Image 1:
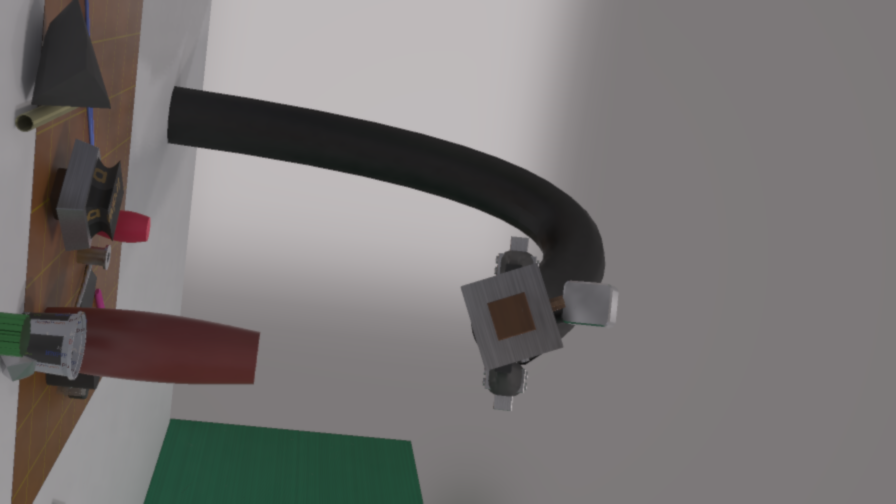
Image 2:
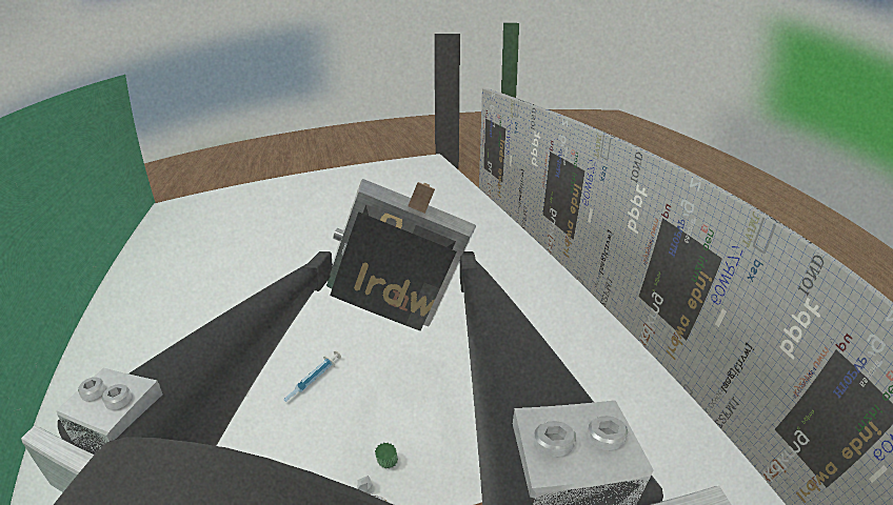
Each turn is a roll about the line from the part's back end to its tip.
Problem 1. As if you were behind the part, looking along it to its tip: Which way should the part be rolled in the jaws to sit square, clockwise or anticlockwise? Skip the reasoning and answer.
anticlockwise

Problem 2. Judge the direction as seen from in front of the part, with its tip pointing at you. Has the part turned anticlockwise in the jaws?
yes
